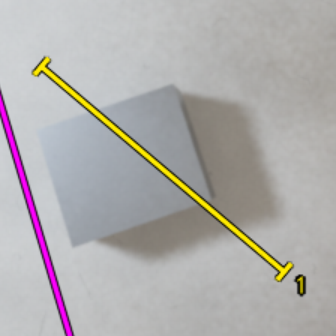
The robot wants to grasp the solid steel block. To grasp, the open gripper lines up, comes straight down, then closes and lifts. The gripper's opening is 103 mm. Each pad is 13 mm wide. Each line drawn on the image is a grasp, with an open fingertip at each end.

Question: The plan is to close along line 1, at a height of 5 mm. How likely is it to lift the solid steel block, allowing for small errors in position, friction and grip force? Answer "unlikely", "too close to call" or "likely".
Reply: likely
